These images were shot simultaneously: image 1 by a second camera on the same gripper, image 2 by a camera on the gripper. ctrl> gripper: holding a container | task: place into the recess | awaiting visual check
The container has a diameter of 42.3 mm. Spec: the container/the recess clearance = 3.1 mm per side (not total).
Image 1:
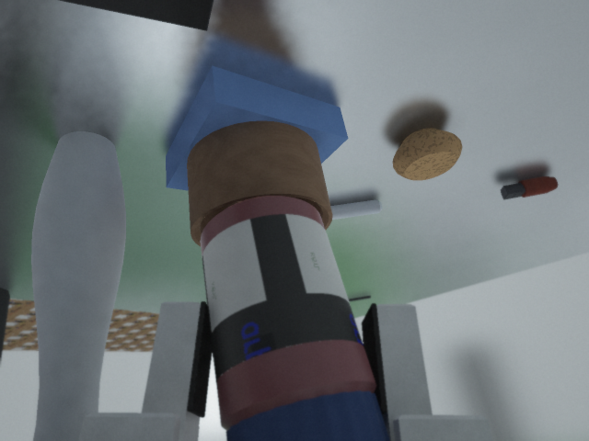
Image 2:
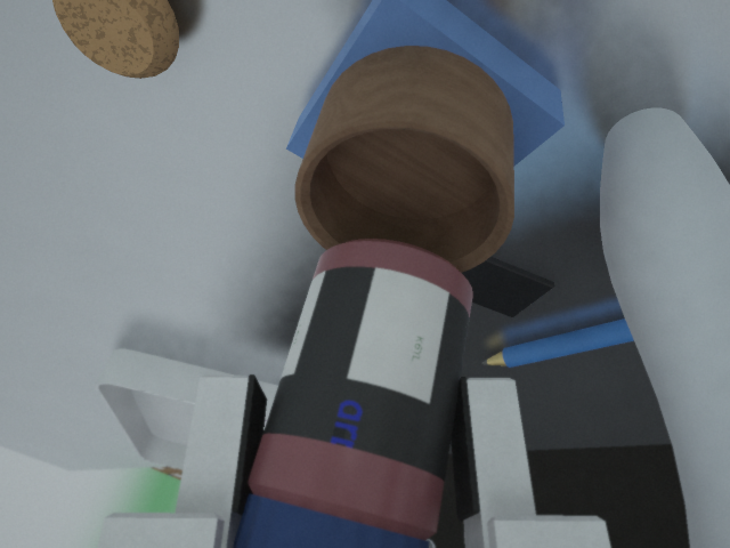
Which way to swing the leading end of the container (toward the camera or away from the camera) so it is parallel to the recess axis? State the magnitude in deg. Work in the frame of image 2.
10° away
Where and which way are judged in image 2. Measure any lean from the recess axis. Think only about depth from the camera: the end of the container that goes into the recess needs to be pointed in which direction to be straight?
Away from the camera
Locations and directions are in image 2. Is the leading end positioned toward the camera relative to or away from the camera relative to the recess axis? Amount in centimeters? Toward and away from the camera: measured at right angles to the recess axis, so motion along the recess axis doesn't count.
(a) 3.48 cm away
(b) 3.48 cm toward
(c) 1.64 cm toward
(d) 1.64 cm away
d
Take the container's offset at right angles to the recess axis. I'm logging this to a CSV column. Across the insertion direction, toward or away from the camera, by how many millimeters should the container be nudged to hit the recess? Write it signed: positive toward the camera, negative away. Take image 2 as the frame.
16.4
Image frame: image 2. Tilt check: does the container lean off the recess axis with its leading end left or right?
Right
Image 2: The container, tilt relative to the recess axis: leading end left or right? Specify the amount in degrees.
3° right
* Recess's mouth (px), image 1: x=263, y=229
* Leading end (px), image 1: x=261, y=231
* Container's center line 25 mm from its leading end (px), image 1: x=275, y=295
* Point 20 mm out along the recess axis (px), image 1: x=270, y=277
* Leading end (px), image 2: x=395, y=277
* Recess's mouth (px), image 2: x=401, y=214
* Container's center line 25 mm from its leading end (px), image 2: x=374, y=364
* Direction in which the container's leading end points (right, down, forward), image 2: [0.23, -0.87, 0.44]
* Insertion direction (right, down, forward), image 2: [0.17, -0.79, 0.59]
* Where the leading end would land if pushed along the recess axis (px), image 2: x=398, y=254
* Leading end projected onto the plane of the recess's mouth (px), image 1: x=259, y=210
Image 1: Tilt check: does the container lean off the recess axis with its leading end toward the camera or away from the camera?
Away
